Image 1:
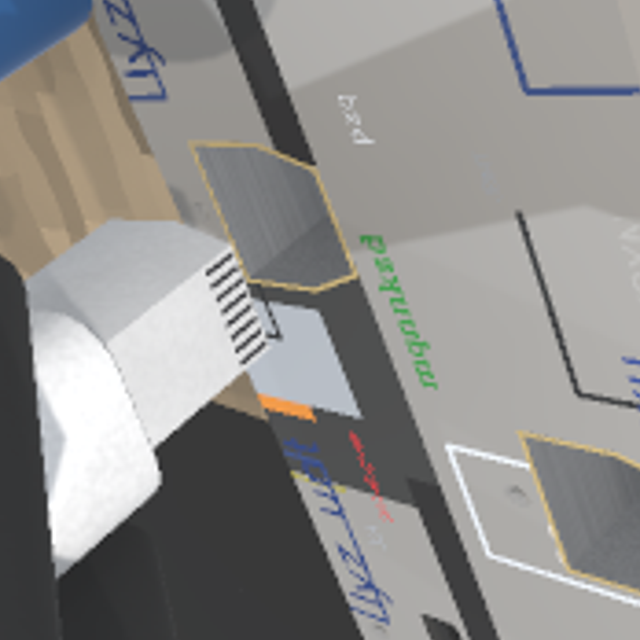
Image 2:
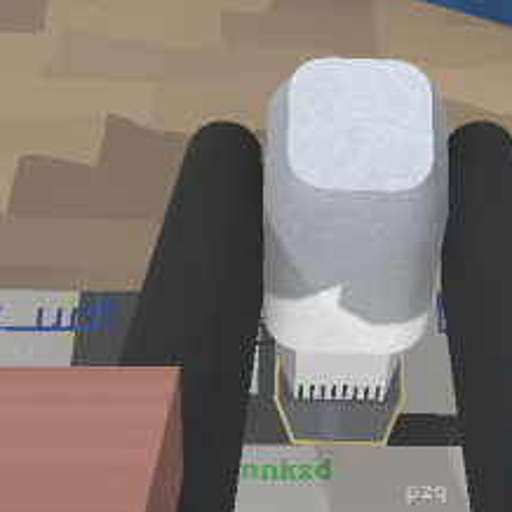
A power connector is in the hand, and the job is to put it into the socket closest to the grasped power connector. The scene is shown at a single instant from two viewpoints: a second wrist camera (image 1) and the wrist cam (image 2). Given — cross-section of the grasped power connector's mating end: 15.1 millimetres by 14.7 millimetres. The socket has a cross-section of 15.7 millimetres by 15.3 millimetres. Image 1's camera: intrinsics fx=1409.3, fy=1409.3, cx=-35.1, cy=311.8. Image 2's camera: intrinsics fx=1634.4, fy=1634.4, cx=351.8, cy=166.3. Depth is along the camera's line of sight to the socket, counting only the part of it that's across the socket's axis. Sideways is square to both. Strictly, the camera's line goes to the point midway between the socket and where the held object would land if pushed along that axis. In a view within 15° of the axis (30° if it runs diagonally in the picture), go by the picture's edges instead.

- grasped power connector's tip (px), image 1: [193, 291]
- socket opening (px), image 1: [275, 218]
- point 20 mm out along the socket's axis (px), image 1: [128, 335]
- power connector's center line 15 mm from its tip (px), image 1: [81, 379]
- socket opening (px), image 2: [339, 387]
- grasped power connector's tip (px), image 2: [338, 344]
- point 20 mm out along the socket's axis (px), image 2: [338, 303]
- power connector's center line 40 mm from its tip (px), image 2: [356, 167]
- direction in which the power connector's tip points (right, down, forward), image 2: [-0.05, 0.54, 0.84]
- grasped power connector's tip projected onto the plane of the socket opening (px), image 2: [339, 395]
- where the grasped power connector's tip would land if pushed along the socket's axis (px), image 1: [283, 218]
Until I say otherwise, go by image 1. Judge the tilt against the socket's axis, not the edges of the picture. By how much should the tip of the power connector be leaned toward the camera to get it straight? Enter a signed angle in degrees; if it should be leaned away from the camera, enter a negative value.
6°
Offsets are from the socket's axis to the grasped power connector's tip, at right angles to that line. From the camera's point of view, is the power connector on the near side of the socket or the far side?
The near side.
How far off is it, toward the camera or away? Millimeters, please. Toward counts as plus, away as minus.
+1 mm
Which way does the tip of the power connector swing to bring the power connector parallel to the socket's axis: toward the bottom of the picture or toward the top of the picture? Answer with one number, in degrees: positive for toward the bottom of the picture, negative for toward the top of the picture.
0
